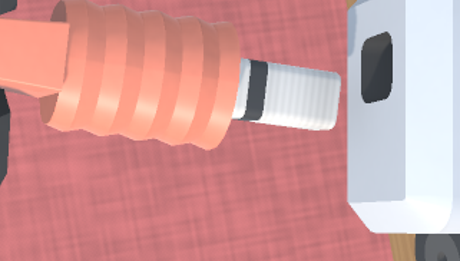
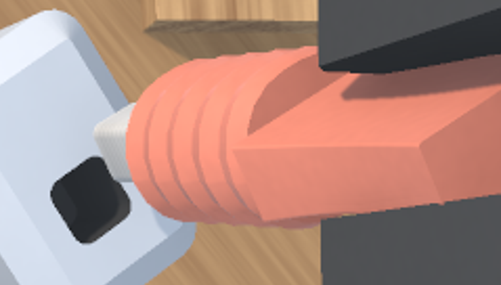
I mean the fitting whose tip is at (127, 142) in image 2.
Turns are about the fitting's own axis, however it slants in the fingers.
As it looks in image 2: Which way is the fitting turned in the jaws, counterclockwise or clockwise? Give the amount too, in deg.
Counterclockwise, 30°
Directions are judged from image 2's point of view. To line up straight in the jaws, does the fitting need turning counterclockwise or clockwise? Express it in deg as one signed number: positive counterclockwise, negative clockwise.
-30
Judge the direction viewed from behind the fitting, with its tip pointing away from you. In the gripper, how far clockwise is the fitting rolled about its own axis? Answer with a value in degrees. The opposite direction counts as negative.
-30
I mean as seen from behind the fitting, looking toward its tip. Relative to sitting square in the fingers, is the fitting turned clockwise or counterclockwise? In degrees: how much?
Counterclockwise, 30°
